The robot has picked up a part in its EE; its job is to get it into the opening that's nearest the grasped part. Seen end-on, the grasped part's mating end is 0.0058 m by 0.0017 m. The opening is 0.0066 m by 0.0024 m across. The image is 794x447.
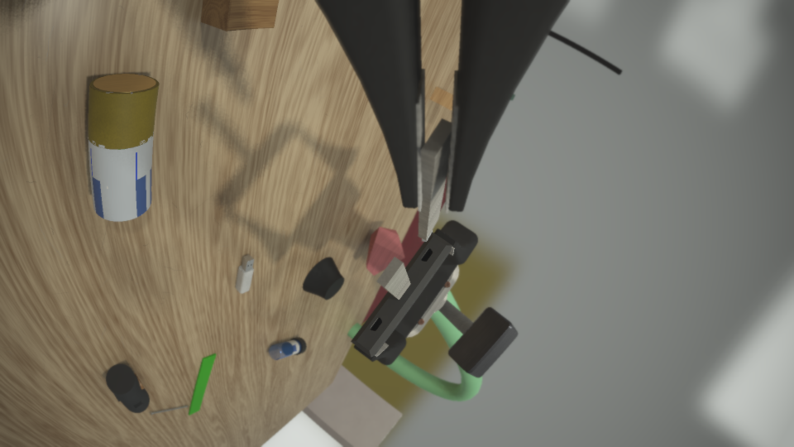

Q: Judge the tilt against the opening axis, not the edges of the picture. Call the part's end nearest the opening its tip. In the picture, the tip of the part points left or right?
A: left

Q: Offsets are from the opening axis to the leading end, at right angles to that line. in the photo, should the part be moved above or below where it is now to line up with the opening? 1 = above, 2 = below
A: 2

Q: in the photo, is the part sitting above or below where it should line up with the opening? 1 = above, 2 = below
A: 1

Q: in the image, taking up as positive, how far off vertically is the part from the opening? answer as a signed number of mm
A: +1 mm

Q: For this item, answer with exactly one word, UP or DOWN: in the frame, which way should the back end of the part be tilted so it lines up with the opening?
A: DOWN

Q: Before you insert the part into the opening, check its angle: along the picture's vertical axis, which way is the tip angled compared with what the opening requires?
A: Down

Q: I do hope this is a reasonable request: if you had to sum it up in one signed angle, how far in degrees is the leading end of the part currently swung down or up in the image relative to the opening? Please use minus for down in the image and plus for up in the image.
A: -3°
